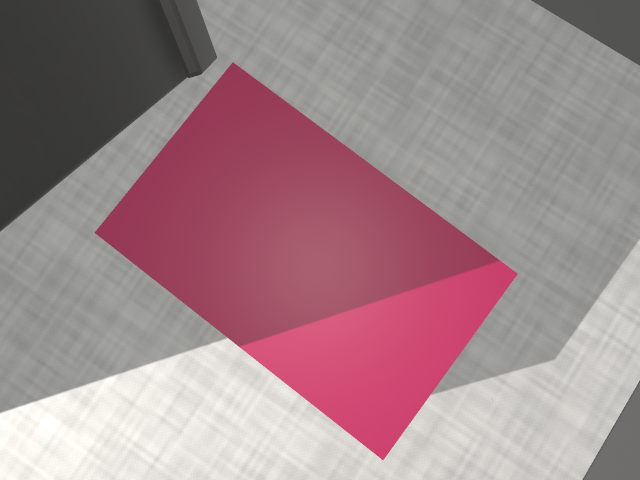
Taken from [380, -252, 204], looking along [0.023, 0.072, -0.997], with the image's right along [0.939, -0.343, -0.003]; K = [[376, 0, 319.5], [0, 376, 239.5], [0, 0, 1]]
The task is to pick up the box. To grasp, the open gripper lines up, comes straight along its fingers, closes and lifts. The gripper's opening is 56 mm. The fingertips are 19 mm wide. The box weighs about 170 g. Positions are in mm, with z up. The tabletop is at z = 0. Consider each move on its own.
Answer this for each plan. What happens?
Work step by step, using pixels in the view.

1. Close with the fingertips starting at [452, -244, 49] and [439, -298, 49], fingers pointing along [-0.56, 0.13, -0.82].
Open fingertips: [477, 191] and [497, 326]
Their height above the table: 49 mm
Way in: clear.
The fingers overlap it by 7 mm from their tips.
They meet a corner or a slope.
That's too steep for friction to hold.
Answer: It slips out of the fingers as they lift.

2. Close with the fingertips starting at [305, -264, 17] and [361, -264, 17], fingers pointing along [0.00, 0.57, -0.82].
Open fingertips: [186, 344] and [294, 305]
Their height above the table: 17 mm
Way in: a finger hits the box at [330, 389].
Answer: A finger hits the box on the way in.
